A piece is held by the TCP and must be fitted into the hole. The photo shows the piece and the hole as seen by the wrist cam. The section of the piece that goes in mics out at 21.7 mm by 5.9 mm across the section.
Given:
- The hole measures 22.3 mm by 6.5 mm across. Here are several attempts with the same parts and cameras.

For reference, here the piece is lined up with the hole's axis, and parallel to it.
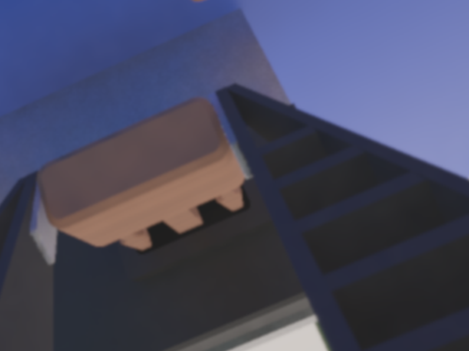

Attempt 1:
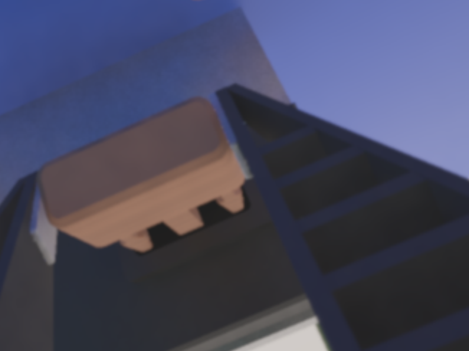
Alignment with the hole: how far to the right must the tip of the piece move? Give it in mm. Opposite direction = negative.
0

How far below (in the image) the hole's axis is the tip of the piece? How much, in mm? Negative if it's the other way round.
0

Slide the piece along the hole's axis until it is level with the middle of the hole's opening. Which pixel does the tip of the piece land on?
[187, 214]

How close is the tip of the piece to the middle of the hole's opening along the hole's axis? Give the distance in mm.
Can't tell exactly from nearly end-on: probably 0 to 5 mm. A side view would help.

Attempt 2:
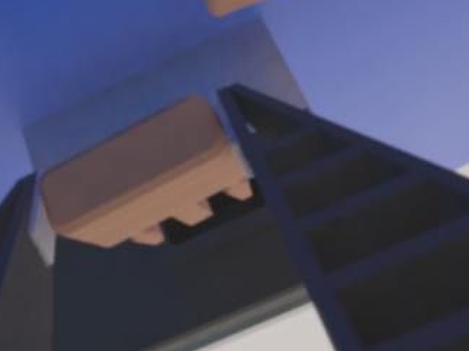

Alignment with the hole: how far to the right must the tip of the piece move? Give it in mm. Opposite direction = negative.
-1

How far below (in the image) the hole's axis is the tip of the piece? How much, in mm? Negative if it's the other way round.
+2

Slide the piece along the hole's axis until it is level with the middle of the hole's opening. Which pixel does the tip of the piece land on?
[219, 218]

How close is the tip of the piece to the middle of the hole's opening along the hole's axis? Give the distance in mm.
Can't tell exactly from nearly end-on: probably 10 to 26 mm. A side view would help.

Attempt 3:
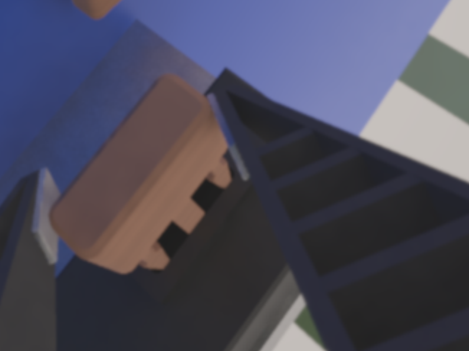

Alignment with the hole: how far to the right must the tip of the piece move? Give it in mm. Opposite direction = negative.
0

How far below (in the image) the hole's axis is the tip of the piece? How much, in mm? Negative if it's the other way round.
0

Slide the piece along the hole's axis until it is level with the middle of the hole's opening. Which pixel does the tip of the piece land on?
[184, 212]

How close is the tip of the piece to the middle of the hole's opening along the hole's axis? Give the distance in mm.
Can't tell exactly from nearly end-on: probably 0 to 4 mm. A side view would help.

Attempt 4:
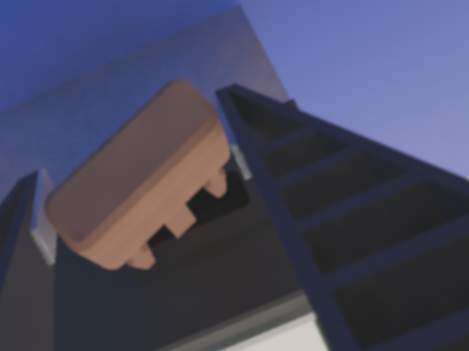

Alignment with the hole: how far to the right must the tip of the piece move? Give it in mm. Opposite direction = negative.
+2

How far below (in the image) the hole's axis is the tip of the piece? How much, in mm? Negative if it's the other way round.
+1

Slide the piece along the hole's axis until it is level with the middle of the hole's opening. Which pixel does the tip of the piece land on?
[177, 217]

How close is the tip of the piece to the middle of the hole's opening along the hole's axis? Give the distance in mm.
Can't tell exactly from nearly end-on: probably 0 to 5 mm. A side view would help.

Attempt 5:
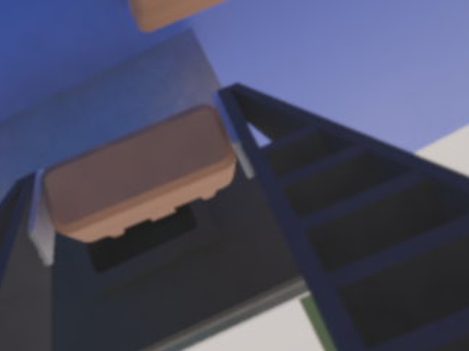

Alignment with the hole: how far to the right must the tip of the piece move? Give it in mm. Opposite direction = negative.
-6

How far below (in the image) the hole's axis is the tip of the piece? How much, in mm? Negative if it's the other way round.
-4

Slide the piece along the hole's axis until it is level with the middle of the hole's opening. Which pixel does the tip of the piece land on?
[172, 209]

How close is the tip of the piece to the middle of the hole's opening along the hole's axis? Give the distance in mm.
Can't tell exactly from nearly end-on: probably 3 to 19 mm. A side view would help.

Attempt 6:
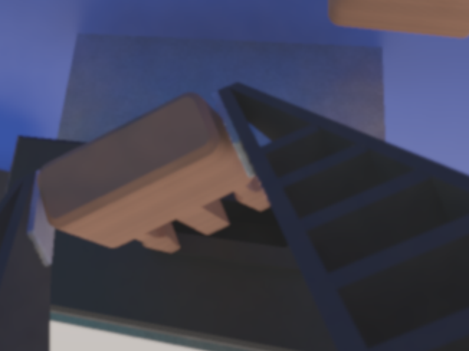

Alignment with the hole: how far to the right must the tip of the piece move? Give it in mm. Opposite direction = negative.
+2

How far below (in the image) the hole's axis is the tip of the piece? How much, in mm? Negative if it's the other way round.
-1

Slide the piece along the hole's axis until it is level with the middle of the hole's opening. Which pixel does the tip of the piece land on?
[213, 215]

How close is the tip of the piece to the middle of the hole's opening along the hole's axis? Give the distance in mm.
Can't tell exactly from nearly end-on: probably 0 to 6 mm. A side view would help.

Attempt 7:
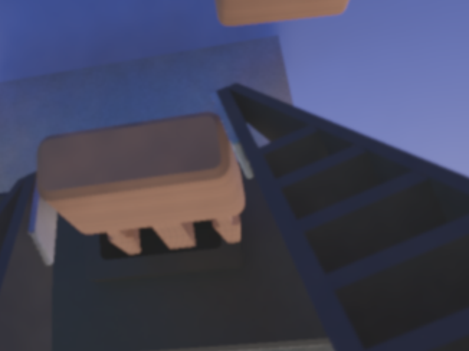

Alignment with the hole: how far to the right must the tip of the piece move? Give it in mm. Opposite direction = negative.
-5

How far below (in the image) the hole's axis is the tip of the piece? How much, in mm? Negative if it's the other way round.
0

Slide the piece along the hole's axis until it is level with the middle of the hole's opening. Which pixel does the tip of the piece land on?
[185, 233]

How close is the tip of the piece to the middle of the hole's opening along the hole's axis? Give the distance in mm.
Can't tell exactly from nearly end-on: probably 0 to 8 mm. A side view would help.
